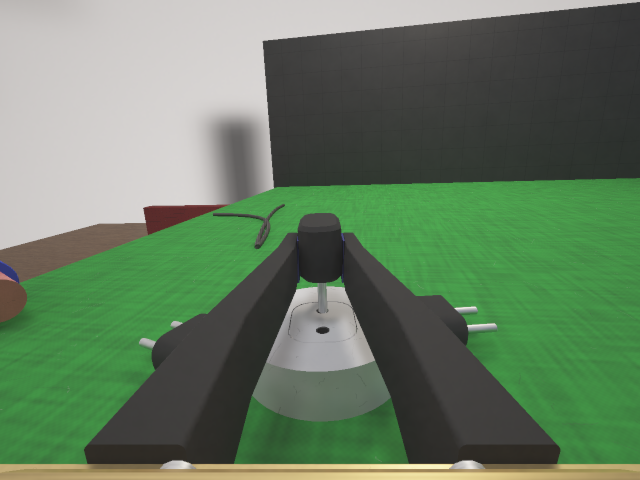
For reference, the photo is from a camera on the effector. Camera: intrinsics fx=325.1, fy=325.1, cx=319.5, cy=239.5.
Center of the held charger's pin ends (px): [323, 303]
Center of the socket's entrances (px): [322, 319]
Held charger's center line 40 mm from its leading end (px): [319, 227]
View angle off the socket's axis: 61.2°
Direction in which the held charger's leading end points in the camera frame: [0.04, 0.96, 0.26]
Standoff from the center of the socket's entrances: 3 mm
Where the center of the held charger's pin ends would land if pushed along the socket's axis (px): [323, 307]
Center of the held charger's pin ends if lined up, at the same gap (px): [322, 314]
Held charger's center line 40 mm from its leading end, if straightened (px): [319, 227]
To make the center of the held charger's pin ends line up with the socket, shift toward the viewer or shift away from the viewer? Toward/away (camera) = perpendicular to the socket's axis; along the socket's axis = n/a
Toward
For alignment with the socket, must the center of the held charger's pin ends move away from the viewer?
No
